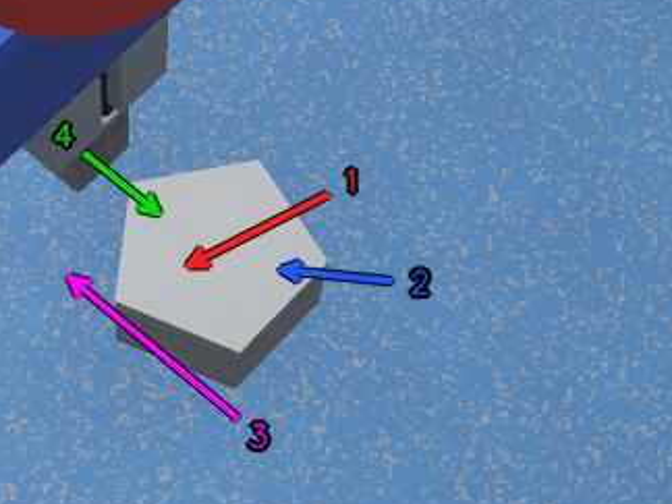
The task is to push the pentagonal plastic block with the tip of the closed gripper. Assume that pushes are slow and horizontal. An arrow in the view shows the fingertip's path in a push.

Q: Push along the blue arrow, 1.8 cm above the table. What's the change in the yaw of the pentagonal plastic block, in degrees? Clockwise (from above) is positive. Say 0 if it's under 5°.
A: 0
